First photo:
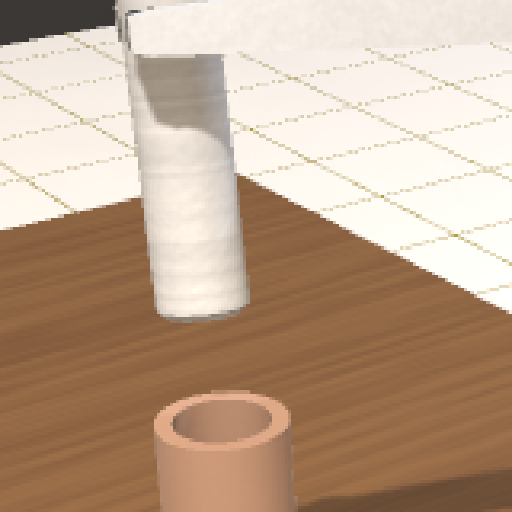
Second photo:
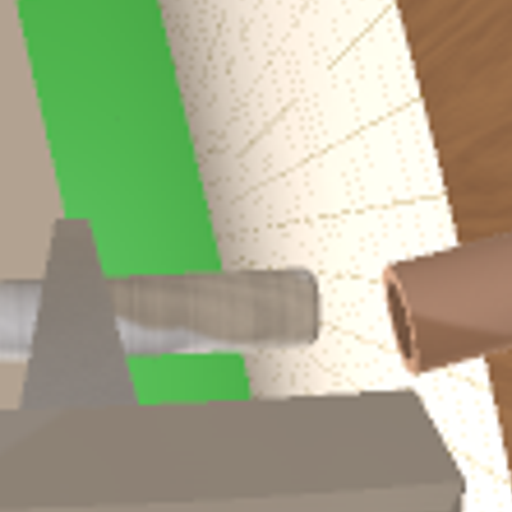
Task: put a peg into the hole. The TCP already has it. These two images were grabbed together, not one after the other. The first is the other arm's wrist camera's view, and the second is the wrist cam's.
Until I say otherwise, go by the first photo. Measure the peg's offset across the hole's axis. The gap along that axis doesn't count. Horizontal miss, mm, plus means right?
-0.9 mm
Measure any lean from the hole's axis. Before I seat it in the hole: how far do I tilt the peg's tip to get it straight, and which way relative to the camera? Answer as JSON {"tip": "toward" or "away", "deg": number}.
{"tip": "away", "deg": 11}
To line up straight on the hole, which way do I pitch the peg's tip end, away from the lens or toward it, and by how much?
Away from the lens, 11°
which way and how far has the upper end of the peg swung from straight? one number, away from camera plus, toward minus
+11°
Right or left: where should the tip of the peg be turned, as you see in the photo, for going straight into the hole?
left
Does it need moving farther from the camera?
No.
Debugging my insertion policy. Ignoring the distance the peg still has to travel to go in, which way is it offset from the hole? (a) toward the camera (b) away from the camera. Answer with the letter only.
b
